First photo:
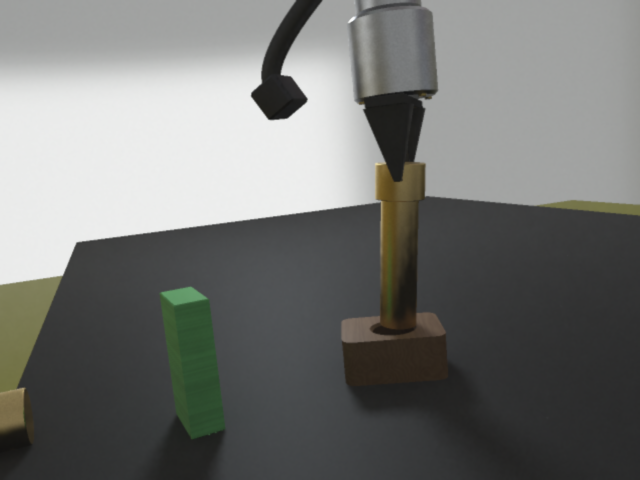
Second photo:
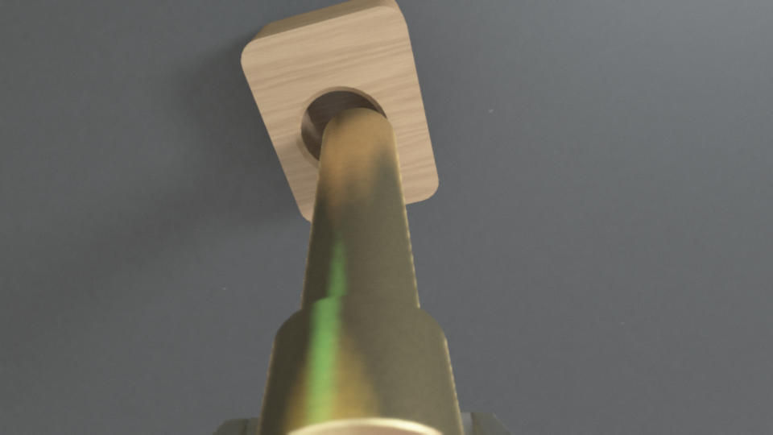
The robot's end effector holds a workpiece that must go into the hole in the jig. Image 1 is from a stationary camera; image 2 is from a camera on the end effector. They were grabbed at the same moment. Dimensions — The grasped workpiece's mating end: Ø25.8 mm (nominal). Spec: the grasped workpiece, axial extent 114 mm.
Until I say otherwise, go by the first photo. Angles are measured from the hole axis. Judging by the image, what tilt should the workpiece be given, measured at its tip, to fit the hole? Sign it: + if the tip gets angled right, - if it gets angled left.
5°
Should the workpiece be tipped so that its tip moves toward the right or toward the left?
Its tip should move toward the right.
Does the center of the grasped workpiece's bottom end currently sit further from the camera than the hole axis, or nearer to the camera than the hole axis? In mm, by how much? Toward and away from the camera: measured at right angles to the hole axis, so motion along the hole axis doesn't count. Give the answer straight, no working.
5.3 mm further
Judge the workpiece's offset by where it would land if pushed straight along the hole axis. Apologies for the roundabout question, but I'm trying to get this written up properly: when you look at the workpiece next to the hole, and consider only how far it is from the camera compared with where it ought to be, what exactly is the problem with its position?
It's too far from the camera
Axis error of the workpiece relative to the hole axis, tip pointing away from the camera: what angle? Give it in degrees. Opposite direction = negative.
1
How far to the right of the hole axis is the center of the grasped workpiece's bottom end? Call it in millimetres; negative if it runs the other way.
3.8
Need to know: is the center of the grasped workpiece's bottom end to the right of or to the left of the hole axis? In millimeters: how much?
3.8 mm right
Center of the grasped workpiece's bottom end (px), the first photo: [398, 323]
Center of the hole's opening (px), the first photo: [393, 327]
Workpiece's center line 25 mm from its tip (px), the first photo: [398, 289]
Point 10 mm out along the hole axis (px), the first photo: [392, 313]
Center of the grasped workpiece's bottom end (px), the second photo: [359, 142]
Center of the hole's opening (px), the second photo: [342, 133]
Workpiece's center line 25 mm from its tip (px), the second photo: [359, 180]
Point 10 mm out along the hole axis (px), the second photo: [341, 144]
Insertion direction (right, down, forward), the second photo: [-0.05, -0.53, 0.85]
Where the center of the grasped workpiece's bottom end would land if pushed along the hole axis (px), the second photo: [359, 141]
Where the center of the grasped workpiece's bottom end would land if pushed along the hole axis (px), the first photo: [398, 324]
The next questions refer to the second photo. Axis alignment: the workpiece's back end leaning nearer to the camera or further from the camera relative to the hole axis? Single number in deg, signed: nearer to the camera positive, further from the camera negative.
-5
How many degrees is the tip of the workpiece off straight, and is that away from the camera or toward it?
5°, toward the camera
